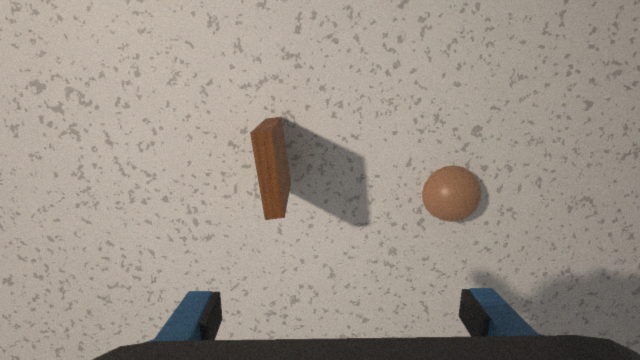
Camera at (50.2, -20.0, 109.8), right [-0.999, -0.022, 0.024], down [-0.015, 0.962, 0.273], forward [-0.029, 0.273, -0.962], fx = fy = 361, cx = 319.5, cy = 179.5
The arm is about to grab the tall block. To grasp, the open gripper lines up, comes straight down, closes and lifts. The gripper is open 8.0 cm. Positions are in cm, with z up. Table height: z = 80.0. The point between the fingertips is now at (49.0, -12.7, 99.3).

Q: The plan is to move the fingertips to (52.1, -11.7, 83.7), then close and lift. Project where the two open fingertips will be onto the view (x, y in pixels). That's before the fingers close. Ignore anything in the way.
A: (230, 190) and (336, 190)

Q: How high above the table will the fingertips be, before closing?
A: 3.7 cm

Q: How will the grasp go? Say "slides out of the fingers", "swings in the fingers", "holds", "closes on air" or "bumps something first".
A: holds

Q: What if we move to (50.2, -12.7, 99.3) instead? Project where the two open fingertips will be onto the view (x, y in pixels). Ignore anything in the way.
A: (185, 304) and (424, 302)

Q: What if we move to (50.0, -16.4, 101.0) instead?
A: (161, 218) and (467, 216)

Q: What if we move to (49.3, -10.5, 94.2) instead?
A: (242, 279) and (406, 278)

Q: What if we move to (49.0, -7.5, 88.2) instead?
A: (265, 270) and (384, 269)
